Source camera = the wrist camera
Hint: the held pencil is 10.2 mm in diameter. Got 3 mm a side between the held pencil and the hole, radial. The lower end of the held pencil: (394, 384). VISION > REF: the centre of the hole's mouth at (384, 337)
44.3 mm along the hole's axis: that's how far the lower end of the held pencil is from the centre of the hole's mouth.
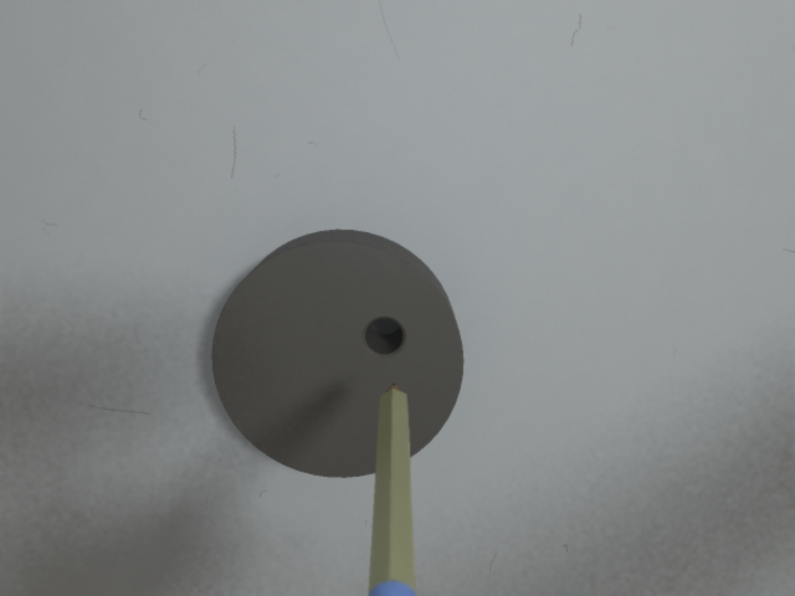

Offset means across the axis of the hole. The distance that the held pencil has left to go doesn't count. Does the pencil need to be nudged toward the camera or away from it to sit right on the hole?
Toward it
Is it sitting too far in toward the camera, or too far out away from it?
Too far out away from it
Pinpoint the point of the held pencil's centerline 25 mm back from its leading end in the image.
(394, 414)
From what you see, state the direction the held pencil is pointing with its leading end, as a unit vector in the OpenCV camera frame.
[0.00, -0.26, 0.97]
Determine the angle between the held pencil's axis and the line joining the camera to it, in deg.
22
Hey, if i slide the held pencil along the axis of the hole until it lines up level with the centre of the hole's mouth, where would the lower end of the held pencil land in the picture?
(394, 344)
